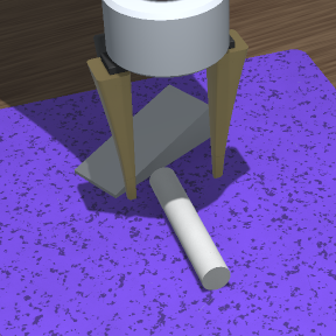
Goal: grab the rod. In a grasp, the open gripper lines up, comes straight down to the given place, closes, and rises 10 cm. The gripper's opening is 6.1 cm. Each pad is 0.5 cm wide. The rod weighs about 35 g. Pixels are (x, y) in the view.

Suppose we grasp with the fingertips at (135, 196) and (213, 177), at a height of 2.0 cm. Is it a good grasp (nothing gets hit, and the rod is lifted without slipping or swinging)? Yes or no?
No
